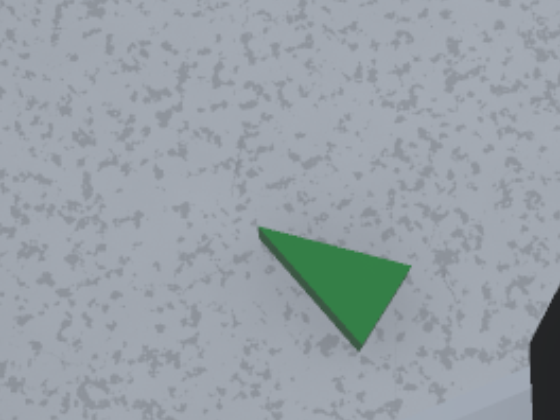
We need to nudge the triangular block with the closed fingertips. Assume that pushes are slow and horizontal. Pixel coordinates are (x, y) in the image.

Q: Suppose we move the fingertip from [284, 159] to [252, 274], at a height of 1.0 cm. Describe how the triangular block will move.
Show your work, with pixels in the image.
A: In the image, it goes mostly down.
The center of mass is at [342, 283].
The push's line passes left of the center of mass.
Pushing down, left of the center of mass, turns it counterclockwise.
Answer: It slides, and turns counterclockwise by about 45° (seen from above).
